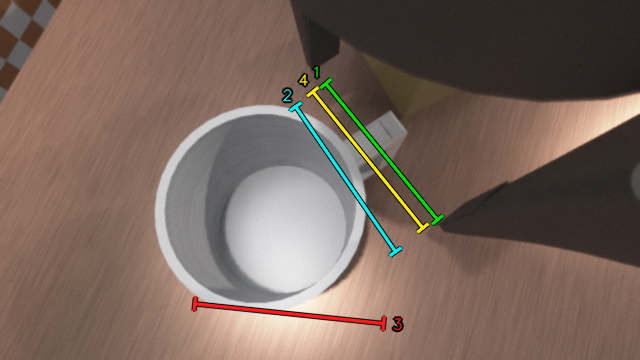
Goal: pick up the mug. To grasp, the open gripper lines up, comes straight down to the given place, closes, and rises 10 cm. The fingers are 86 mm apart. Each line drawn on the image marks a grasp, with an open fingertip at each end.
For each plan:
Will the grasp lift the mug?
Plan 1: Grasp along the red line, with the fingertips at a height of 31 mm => No
